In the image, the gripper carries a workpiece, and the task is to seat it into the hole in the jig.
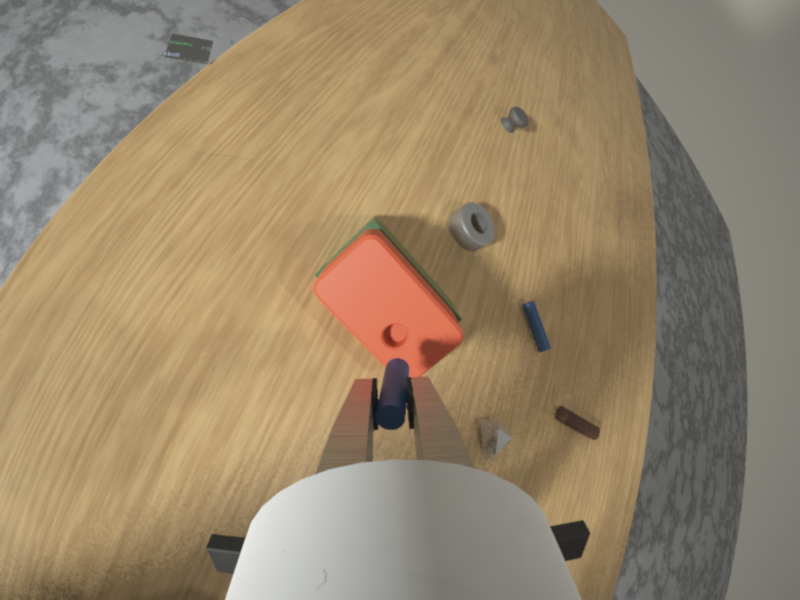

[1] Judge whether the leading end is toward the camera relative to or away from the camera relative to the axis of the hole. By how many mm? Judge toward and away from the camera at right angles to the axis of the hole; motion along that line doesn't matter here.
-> Away, 3.7 mm
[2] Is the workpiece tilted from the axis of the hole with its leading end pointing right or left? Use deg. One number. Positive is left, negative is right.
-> -5
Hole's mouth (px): x=395, y=336
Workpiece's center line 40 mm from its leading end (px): x=390, y=413
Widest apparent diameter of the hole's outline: 25 px
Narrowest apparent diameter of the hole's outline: 23 px
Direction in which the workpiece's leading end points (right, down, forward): [0.06, -0.28, 0.96]
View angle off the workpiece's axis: 26°
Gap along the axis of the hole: 32.3 mm
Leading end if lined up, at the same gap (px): x=396, y=361
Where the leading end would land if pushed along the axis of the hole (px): x=395, y=343
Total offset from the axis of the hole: 3.8 mm
